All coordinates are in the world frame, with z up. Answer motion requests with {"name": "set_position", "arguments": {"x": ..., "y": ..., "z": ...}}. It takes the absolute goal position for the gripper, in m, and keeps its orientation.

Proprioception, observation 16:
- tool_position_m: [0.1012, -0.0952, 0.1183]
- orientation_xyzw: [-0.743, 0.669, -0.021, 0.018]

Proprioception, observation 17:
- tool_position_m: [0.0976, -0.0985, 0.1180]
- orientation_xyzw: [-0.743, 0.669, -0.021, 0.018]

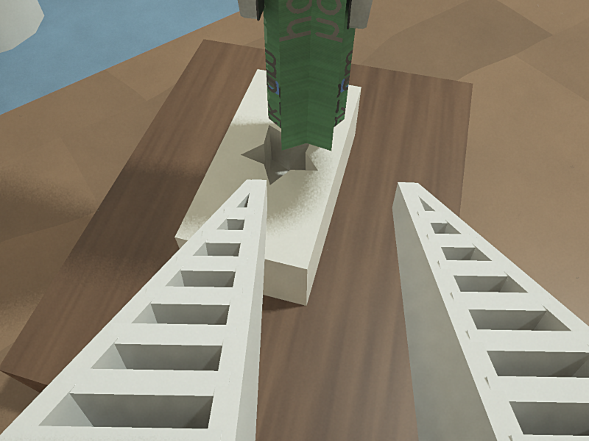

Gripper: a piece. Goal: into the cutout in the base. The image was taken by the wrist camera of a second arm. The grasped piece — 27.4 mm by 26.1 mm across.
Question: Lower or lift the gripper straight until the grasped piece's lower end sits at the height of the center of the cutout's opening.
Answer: {"name": "set_position", "arguments": {"x": 0.0976, "y": -0.0985, "z": 0.1069}}

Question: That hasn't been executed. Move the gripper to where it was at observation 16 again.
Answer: {"name": "set_position", "arguments": {"x": 0.1012, "y": -0.0952, "z": 0.1183}}

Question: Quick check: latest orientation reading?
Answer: [-0.743, 0.669, -0.021, 0.018]

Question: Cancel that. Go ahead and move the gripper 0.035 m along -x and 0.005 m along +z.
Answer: {"name": "set_position", "arguments": {"x": 0.0626, "y": -0.0985, "z": 0.1230}}
